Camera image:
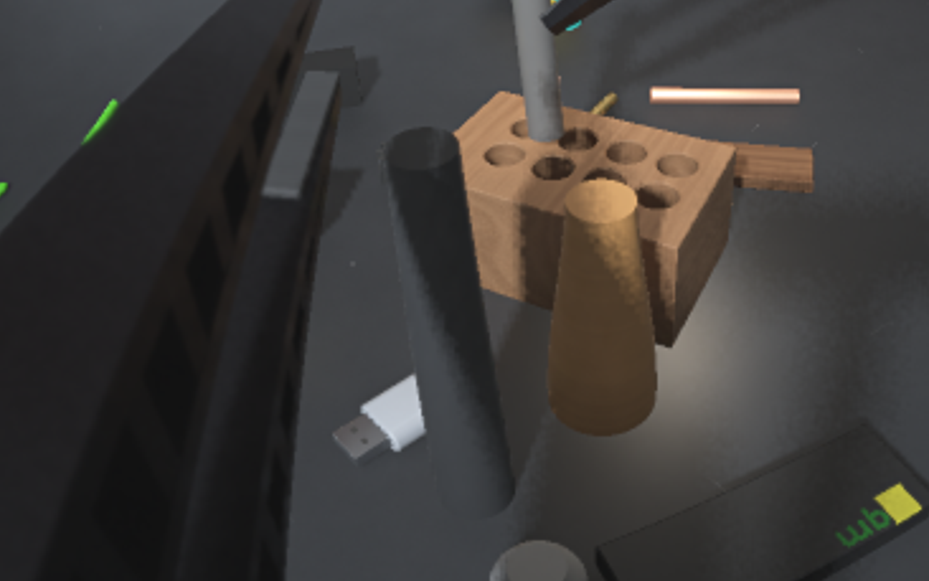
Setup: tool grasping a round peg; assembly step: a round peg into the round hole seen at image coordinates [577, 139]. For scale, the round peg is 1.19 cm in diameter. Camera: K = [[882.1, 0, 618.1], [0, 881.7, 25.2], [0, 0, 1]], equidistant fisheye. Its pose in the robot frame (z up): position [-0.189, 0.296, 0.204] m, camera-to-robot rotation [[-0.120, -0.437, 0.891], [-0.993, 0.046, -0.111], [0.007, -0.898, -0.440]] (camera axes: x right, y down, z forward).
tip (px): (546, 132)
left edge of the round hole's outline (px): (557, 139)
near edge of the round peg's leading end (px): (546, 142)
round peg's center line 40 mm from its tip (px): (533, 18)
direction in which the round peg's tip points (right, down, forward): [0.06, 0.92, 0.39]
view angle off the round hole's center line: 57°
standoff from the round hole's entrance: 6 mm
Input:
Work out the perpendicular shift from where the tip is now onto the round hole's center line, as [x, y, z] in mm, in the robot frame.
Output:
[5.1, -10.3, 0.0]
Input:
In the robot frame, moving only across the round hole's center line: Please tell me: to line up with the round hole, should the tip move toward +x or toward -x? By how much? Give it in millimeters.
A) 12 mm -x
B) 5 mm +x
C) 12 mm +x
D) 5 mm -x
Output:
B
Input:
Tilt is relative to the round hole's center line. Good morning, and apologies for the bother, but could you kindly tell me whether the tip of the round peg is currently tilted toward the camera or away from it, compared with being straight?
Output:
Toward
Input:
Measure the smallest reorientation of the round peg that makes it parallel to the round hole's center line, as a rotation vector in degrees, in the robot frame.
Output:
[4, -4, 0]
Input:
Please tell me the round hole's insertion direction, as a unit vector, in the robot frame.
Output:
[0.00, 0.00, -1.00]
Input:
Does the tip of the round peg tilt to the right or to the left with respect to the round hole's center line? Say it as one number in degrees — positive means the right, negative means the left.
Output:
4
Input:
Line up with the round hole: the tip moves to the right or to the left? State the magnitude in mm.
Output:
right, 10 mm
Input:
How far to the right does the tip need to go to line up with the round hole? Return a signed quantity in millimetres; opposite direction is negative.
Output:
10
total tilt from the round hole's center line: 5°
